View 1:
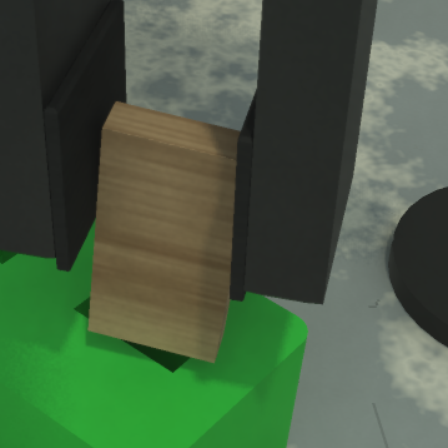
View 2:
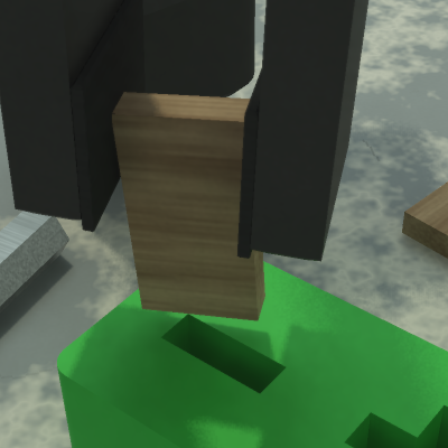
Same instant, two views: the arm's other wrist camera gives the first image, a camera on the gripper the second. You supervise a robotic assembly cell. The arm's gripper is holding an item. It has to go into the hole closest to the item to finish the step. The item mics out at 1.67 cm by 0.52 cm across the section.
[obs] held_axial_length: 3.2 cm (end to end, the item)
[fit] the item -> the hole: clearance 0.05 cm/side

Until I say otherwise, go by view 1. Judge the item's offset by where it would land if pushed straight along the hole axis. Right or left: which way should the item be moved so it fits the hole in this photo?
left

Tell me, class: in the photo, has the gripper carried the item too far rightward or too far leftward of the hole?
It has carried it too far rightward.

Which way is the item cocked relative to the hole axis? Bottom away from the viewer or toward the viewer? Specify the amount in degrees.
2 degrees away

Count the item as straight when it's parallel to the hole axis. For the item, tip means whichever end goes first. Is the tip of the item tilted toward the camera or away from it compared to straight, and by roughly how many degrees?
Away from the camera, 2°

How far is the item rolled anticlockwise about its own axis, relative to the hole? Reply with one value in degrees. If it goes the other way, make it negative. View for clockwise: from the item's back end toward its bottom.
25

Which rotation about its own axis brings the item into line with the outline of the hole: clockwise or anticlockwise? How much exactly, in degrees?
25 degrees clockwise

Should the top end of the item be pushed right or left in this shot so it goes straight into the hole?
Left.

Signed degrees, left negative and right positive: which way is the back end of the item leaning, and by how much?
+3°

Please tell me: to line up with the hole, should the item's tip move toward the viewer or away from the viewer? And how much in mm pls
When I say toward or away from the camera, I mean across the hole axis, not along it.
5.3 mm away

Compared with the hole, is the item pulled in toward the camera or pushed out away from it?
Pulled in
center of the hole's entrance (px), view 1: (137, 328)
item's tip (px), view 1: (156, 332)
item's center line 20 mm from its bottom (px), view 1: (171, 214)
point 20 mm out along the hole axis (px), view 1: (141, 211)
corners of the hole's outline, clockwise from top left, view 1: (73, 308), (103, 286), (202, 347), (172, 372)
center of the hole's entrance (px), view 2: (222, 352)
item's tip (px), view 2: (203, 302)
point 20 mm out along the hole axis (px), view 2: (220, 242)
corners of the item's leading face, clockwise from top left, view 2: (152, 285), (265, 296), (258, 321), (142, 309)
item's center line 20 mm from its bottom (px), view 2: (191, 186)
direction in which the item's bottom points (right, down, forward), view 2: [0.08, 0.75, 0.65]
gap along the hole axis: 4.6 mm
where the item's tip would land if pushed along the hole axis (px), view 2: (204, 325)
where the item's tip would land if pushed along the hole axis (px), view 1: (154, 357)
